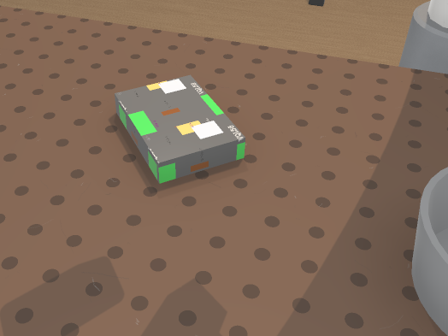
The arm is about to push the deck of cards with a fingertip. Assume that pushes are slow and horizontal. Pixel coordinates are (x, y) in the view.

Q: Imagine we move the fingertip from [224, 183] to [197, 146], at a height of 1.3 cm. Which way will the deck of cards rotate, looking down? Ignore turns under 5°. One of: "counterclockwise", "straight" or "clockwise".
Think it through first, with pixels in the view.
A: In the view, it goes mostly up.
The center of mass is at [176, 124]. Projected to the push's height, it's at [176, 119].
The push's line passes through the center of mass.
Pushing up, through the center of mass, slides it with almost no turn.
Answer: straight
